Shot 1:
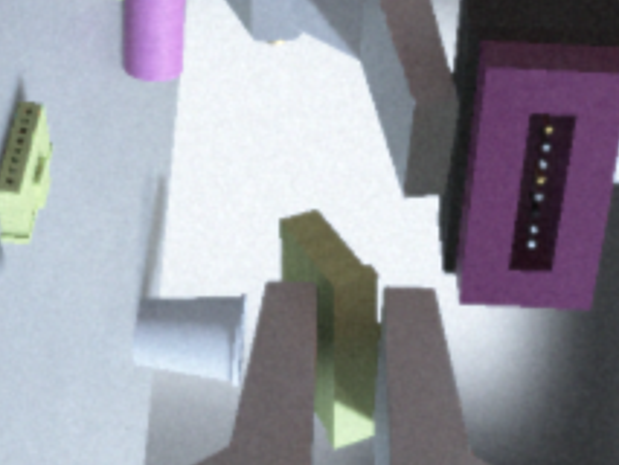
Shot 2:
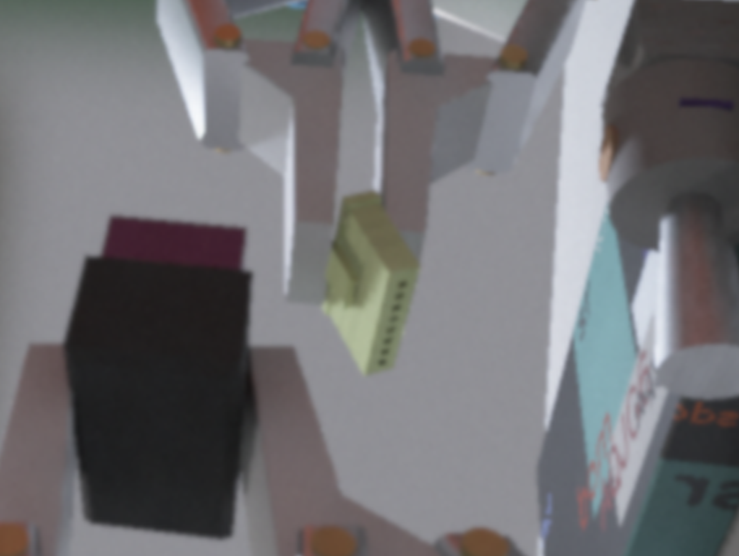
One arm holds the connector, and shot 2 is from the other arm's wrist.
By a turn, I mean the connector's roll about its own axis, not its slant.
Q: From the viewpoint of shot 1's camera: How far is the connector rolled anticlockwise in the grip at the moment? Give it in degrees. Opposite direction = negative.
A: 3
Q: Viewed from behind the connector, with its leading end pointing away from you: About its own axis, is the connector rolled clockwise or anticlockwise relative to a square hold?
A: Anticlockwise
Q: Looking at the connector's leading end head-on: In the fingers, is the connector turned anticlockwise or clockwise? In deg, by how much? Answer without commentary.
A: 3° clockwise
